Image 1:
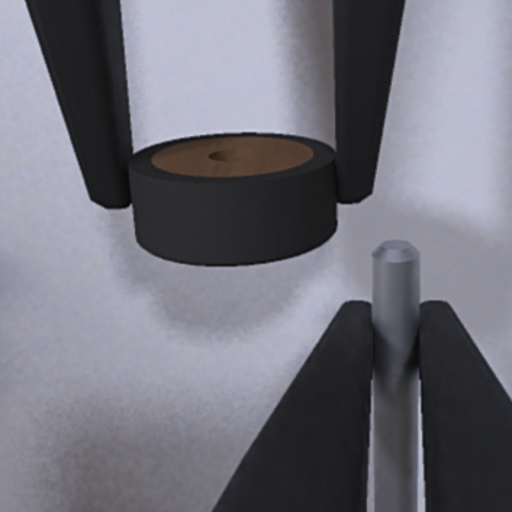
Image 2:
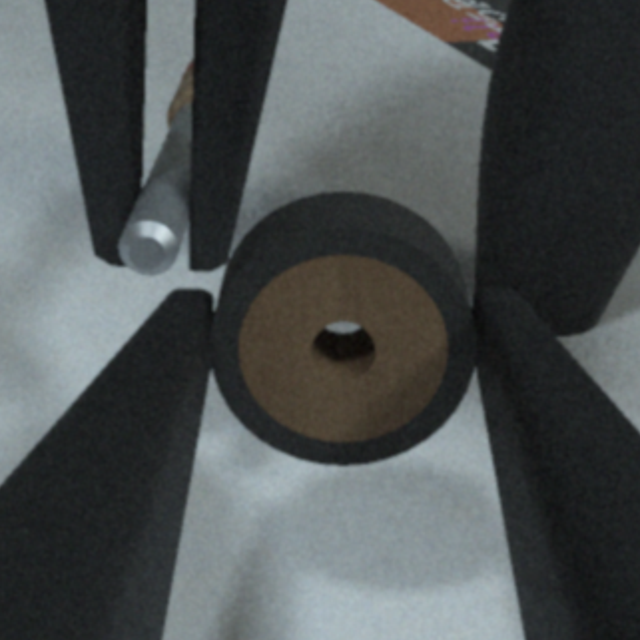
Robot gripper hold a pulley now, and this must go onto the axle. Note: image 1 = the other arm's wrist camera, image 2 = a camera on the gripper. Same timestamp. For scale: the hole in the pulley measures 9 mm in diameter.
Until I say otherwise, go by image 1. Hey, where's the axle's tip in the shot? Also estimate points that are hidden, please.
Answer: [395, 244]
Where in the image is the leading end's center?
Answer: [238, 232]
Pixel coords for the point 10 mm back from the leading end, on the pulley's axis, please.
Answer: [235, 180]
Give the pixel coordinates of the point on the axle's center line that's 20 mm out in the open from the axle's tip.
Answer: [395, 135]
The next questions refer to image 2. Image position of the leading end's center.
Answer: [343, 305]
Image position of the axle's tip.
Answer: [146, 253]
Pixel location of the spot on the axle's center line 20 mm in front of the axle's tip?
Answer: [124, 312]
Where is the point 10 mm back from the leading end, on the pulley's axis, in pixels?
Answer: [343, 336]
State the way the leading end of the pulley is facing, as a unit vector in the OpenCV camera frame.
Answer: [0.00, -0.36, 0.93]
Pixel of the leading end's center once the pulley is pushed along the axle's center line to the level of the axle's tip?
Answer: [343, 305]
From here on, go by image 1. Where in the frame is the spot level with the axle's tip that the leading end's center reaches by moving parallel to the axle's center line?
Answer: [238, 233]
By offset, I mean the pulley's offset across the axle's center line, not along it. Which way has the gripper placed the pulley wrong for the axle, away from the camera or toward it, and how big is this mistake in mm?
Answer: Away from the camera, 9 mm.
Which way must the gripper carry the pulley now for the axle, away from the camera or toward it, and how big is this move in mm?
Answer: Toward the camera, 9 mm.
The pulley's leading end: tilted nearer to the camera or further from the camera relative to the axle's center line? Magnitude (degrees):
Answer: 0°
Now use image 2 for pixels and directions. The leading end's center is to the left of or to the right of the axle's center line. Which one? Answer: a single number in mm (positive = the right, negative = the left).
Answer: 30
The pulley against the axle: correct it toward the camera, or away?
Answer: toward the camera
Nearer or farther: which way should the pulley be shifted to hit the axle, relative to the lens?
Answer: Nearer
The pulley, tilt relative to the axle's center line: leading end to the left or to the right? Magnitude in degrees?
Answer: 0°
